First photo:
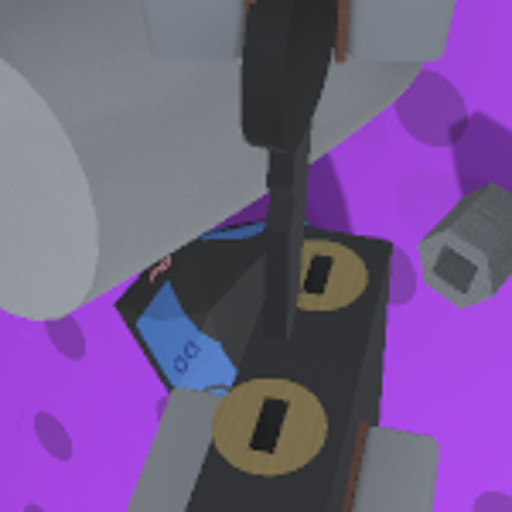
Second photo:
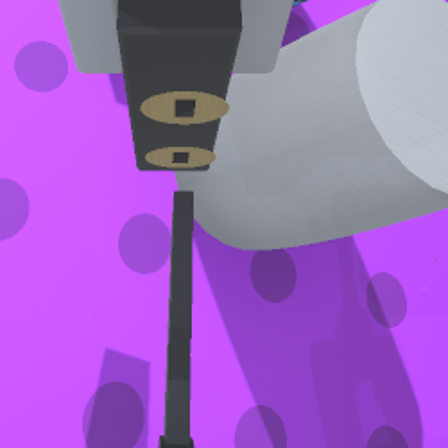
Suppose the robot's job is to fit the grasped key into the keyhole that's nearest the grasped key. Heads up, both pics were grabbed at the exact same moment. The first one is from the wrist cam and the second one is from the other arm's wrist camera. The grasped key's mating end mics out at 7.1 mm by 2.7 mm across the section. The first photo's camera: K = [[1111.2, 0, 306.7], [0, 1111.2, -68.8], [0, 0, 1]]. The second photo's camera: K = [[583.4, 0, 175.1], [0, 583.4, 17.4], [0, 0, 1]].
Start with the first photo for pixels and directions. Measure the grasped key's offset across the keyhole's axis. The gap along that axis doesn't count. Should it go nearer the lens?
Yes

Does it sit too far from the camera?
Yes.

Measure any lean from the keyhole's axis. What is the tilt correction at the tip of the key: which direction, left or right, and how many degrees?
Right, 2.0°

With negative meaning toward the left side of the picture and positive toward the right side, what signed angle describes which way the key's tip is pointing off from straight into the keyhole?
-2.0°
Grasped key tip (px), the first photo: (277, 331)
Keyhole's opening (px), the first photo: (269, 424)
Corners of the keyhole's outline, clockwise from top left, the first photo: (265, 396), (289, 401), (273, 454), (247, 448)
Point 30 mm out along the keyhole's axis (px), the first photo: (271, 215)
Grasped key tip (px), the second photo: (183, 192)
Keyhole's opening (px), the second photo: (184, 108)
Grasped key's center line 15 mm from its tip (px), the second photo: (179, 310)
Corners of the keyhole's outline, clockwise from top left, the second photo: (175, 99), (195, 99), (193, 117), (174, 117)
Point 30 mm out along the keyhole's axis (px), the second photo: (186, 340)
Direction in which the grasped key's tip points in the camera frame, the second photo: [0.04, -0.86, 0.50]
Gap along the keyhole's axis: 11.6 mm
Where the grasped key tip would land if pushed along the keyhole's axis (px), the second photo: (183, 115)
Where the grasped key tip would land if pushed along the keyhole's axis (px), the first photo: (276, 406)

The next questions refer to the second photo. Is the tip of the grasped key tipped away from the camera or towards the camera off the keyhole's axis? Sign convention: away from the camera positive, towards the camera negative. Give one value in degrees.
0.1
